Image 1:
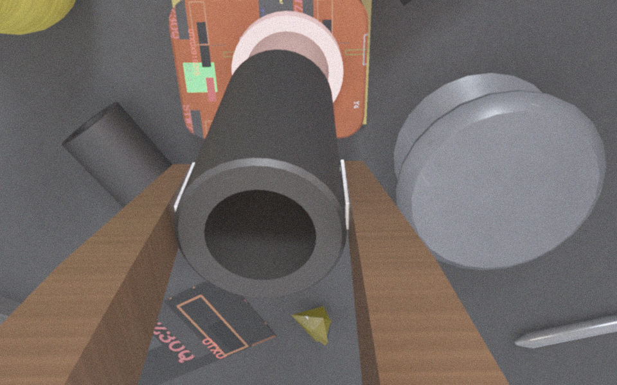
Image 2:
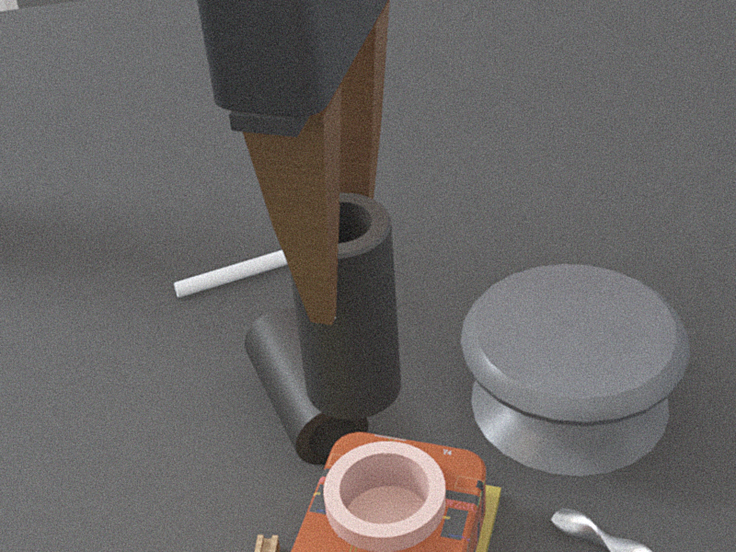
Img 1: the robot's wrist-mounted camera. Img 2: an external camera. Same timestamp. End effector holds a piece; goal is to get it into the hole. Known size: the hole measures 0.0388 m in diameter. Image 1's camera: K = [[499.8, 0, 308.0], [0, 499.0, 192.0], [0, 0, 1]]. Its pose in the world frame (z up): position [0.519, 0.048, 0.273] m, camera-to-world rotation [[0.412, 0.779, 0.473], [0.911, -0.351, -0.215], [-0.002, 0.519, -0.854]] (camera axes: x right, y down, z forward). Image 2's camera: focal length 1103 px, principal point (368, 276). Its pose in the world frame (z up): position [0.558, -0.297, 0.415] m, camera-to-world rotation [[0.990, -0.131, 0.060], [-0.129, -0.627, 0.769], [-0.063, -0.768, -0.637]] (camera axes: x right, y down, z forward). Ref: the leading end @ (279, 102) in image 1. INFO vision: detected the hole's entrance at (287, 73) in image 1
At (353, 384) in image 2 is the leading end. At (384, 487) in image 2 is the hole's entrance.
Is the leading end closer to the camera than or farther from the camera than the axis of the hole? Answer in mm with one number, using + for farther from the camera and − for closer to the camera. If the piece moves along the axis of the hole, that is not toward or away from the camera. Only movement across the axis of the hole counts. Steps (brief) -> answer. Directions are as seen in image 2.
Image 2: leading end at (353, 384), hole at (384, 487)
Image 1: leading end at (279, 102), hole at (287, 73)
Let g be the gap along the axis, d the offset away from image 2's camera, and s the offset to the right in image 2
s ≈ -8.6 mm
In image 2 it looks 40.9 mm out along the axis: 0.64 g + 0.77 d + 0.01 s = 40.9
In image 1 it looks -1.6 mm across the axis (right is positive): 0.88 d + 0.48 s = -1.6
Solving: g = 60.6 mm, d = 2.9 mm
Answer: 2.9
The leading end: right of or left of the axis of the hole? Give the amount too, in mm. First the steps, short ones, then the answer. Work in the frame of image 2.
Leading end at (353, 384), hole at (384, 487)
Gap along the axis ≈ 60.9 mm
Pushed straight in, it lands at (363, 484)
Its miss has a component of 20.1 px left
Scale that way ≈ 2.33 px/mm
Offset = 20.1 / 2.33 = 8.6 mm
Answer: left, 8.6 mm
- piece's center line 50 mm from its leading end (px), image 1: (269, 170)
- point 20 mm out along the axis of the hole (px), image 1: (285, 88)
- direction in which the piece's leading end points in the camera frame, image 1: [0.00, -0.52, 0.85]
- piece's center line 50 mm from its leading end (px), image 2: (344, 288)
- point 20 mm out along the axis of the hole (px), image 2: (381, 456)
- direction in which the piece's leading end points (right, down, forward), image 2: [0.06, 0.77, 0.64]
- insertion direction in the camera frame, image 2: [0.06, 0.77, 0.64]
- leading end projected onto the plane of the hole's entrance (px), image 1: (286, 54)
